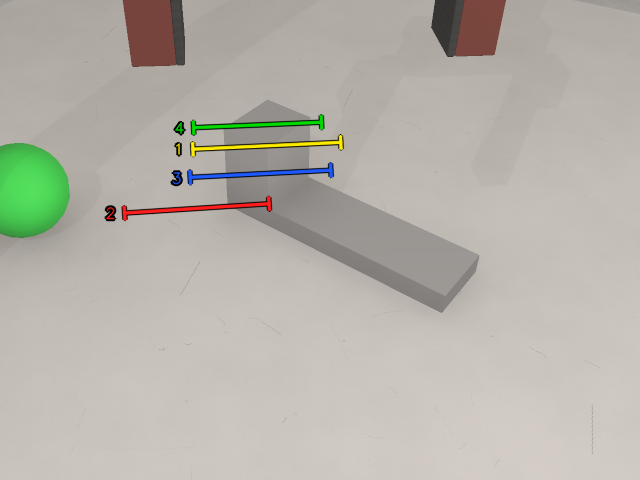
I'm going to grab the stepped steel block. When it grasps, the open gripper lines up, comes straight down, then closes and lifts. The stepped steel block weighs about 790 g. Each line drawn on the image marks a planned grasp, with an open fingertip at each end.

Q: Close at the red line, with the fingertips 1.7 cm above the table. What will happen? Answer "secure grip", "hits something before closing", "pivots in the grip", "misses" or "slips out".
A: hits something before closing
